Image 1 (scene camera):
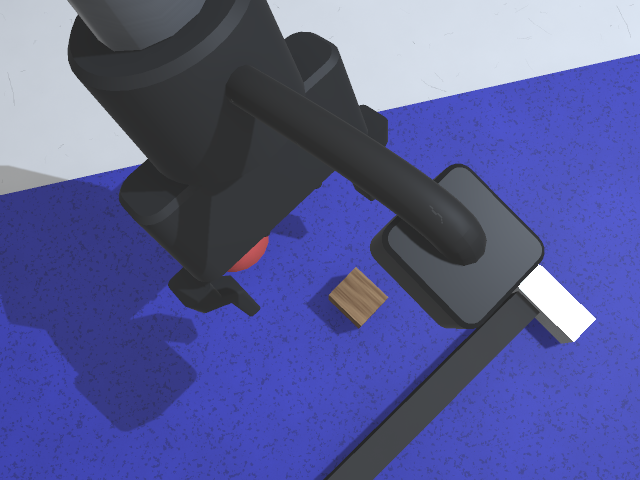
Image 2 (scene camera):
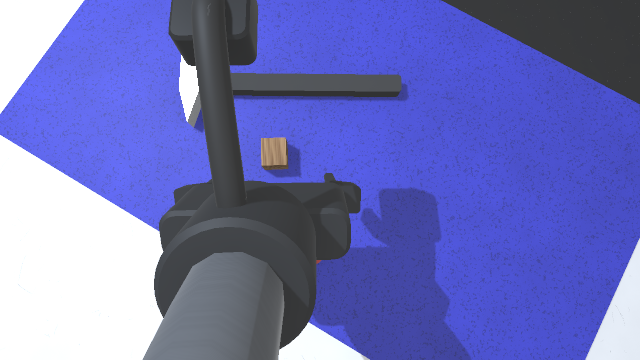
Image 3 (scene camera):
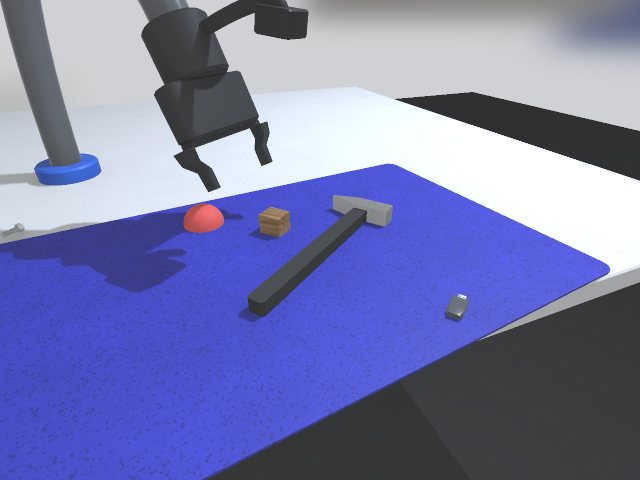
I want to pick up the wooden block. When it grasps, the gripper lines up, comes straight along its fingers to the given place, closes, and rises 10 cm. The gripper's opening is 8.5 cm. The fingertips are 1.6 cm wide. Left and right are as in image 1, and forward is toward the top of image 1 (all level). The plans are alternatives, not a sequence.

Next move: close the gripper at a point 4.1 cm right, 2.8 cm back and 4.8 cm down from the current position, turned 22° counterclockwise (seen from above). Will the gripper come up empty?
No.

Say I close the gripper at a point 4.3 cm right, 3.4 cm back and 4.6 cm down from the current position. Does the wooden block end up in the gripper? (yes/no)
yes

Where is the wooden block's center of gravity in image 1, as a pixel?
(357, 298)

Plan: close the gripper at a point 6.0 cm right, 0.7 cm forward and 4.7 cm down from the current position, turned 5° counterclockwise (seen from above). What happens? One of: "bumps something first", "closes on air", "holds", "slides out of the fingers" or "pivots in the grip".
bumps something first

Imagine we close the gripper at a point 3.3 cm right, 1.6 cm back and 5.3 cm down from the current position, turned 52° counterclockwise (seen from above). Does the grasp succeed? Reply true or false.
true

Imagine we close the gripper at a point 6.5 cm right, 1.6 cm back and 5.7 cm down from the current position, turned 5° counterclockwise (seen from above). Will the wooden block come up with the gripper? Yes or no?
No

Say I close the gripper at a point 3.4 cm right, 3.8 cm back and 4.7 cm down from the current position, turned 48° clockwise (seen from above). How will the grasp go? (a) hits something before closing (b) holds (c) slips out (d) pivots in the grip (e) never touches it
c

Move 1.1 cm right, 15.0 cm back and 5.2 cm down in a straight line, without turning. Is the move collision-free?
No

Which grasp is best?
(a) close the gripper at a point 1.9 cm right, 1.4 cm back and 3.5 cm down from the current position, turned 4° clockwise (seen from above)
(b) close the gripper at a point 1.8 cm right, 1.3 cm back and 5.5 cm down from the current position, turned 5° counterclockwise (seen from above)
(b)

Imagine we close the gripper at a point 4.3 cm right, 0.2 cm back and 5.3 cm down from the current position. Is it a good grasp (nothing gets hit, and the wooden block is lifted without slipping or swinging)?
Yes.
